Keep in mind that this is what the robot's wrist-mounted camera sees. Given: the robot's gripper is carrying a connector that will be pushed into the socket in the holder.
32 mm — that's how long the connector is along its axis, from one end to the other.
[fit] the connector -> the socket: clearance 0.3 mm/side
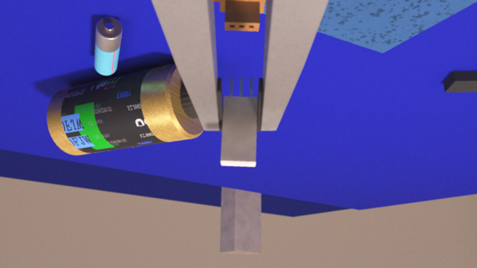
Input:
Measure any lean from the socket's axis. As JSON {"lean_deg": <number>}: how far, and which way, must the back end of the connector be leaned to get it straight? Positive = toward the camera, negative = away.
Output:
{"lean_deg": -2.9}
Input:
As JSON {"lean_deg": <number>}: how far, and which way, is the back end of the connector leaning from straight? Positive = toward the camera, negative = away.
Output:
{"lean_deg": 2.9}
